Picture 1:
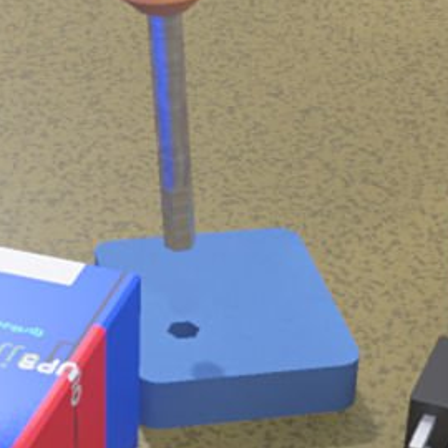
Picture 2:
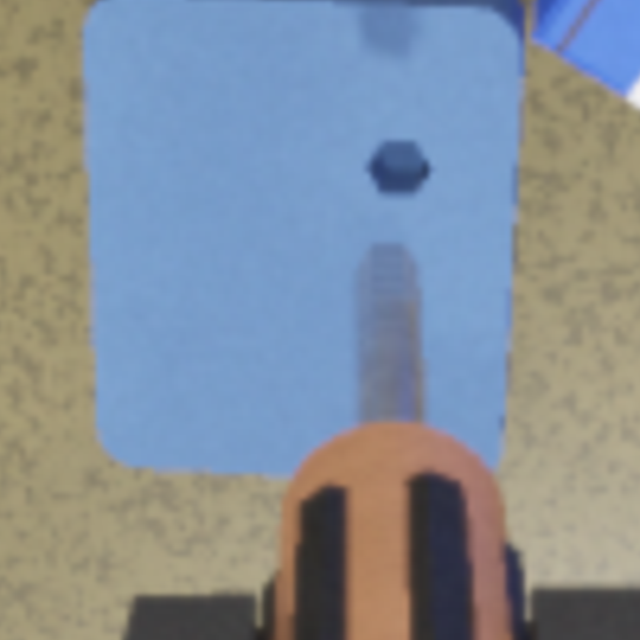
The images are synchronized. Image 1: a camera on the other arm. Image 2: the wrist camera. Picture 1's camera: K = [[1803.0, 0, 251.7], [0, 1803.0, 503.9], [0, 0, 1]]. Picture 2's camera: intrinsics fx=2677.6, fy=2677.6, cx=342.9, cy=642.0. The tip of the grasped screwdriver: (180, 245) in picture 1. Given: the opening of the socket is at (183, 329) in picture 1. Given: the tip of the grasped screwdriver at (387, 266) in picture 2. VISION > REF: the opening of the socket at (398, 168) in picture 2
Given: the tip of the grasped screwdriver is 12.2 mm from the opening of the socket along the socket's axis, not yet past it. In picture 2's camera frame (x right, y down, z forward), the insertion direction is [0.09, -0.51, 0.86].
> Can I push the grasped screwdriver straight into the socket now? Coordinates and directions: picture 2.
Not yet. Tilt the grasped screwdriver's back end 5.0° left, pivoting on its tip. Turn it 2.4° clockwise, as seen from its back end. Move the grasped screwdriver 0.7 mm left and 2.6 mm towards the camera. Then slide it straight in.
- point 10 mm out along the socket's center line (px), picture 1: (185, 268)
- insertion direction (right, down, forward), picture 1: [-0.05, 0.78, 0.62]
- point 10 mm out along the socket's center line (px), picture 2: (387, 219)
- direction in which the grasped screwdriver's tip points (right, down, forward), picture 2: [0.01, -0.51, 0.86]
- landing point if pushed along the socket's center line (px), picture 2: (401, 202)
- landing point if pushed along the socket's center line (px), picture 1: (177, 319)

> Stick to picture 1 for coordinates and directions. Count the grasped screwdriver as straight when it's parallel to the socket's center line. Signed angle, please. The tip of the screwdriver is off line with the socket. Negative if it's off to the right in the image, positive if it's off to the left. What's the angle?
-4.9°

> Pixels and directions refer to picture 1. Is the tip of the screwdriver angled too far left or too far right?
Too far right
